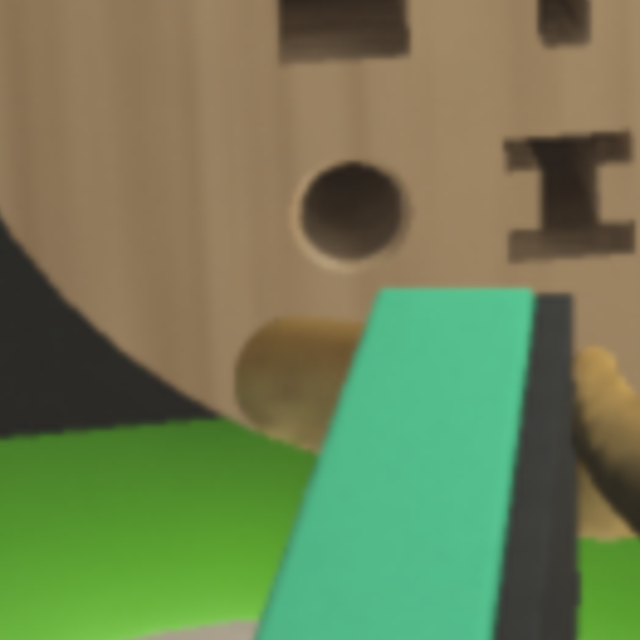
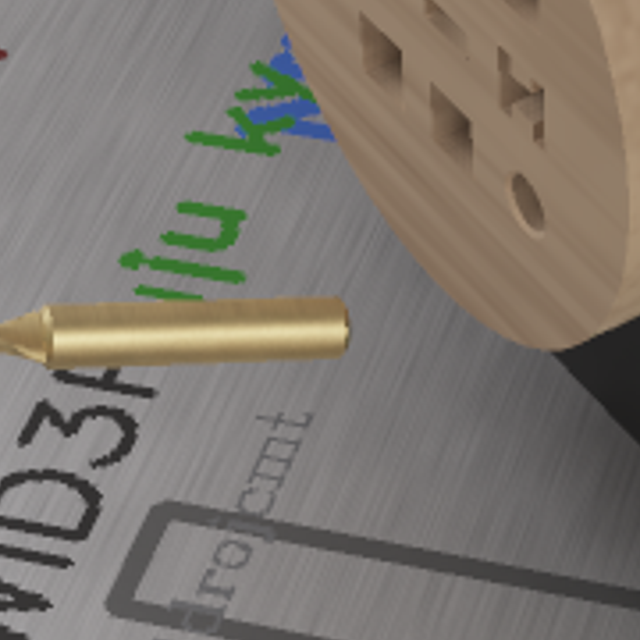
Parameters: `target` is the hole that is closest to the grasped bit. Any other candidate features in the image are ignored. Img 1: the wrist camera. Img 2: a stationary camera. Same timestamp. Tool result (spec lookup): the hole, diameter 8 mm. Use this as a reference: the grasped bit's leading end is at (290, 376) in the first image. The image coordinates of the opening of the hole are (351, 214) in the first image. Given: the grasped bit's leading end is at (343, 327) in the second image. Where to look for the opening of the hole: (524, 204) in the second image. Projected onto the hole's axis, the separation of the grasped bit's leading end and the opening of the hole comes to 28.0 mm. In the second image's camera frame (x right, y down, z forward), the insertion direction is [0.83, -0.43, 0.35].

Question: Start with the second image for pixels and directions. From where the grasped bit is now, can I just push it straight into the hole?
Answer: No. Tilt the grasped bit's back end 22 deg down in the image and 2 deg closer to the camera, pivoting on its leading end. Shift the grasped bit 4.4 mm up in the image and 2.4 mm closer to the camera. Then push it straight in.
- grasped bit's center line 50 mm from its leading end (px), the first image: (535, 429)
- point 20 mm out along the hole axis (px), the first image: (359, 304)
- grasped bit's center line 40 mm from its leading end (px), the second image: (19, 338)
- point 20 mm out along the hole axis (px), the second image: (389, 266)
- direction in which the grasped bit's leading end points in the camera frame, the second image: [0.94, -0.06, 0.33]
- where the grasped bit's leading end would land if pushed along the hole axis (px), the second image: (532, 239)
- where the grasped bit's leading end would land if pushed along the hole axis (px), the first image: (290, 238)
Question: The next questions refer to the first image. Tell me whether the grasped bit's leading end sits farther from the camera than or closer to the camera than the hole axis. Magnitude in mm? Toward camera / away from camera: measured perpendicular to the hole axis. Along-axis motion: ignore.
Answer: farther, 1.5 mm
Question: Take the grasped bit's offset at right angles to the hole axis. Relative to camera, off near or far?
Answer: Far
